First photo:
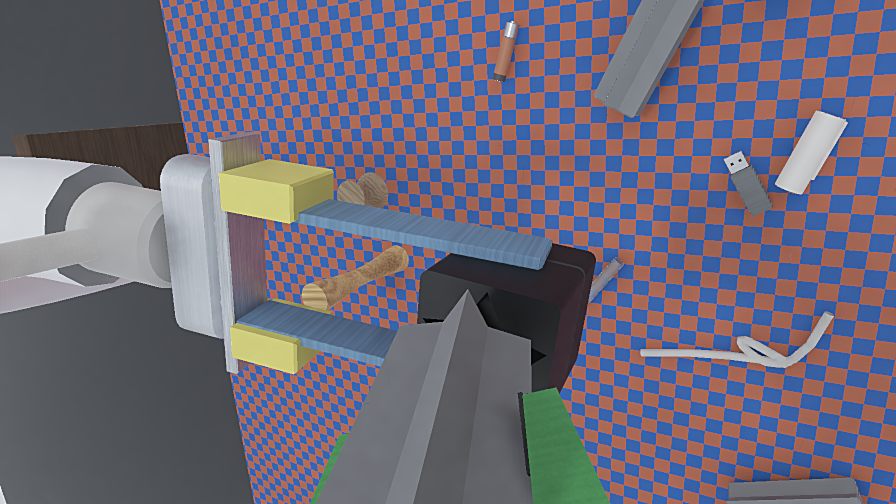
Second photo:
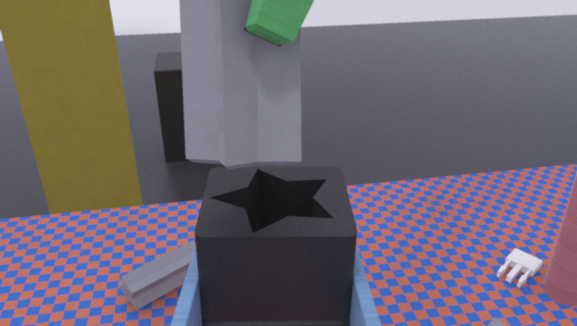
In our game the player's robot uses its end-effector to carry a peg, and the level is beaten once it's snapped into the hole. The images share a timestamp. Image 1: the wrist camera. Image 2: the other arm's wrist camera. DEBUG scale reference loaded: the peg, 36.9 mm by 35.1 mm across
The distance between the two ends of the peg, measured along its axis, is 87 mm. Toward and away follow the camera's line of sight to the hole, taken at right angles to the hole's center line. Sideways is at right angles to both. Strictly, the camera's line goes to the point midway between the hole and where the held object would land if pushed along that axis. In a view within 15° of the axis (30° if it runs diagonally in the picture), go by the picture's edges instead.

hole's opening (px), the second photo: (276, 197)

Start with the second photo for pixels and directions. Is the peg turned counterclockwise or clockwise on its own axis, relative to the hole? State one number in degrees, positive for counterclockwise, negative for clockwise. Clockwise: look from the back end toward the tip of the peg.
1.8
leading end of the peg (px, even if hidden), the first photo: (463, 349)
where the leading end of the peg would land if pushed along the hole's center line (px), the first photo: (481, 330)
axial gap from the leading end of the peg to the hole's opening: 13.3 mm
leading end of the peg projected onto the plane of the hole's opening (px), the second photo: (249, 198)

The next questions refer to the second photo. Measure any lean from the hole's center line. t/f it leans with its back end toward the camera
false

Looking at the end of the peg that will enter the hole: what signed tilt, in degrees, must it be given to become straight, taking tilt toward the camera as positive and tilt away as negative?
-17.8°

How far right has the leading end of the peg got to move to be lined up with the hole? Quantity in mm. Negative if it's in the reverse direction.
8.7

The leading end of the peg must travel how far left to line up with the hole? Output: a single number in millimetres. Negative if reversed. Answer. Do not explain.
-8.7
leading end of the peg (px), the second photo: (248, 161)
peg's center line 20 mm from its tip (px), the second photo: (247, 96)
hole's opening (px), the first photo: (479, 354)
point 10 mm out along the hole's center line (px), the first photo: (466, 370)
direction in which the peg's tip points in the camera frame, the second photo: [0.01, 0.99, 0.14]
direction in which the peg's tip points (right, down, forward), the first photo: [0.13, -0.34, 0.93]
